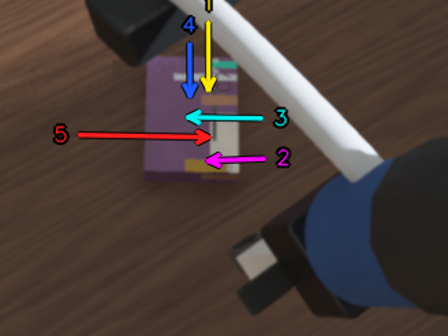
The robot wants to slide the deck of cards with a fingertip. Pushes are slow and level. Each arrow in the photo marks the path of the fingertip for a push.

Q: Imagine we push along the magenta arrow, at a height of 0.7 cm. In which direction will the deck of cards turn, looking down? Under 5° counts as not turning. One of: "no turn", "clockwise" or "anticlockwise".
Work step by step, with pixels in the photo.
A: The push goes from [264, 158] to [208, 160].
In the photo, it goes mostly left.
The center of mass is at [191, 118].
The push's line passes below the center of mass.
Pushing left, below the center of mass, turns it clockwise.
Answer: clockwise
